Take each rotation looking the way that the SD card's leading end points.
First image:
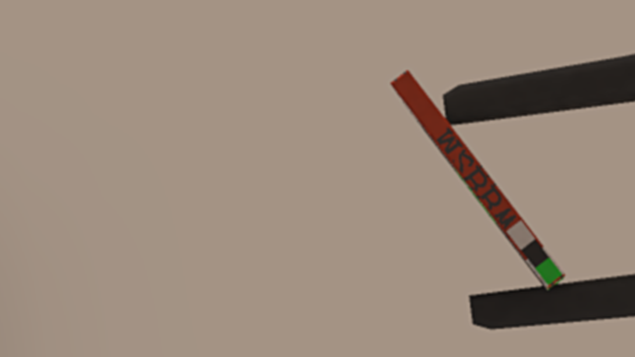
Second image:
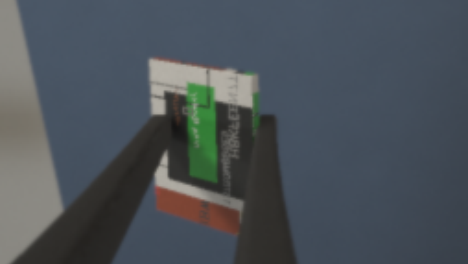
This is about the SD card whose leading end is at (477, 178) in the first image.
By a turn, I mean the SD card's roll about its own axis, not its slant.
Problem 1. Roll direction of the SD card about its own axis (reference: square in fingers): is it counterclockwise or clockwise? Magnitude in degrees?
30.0° clockwise
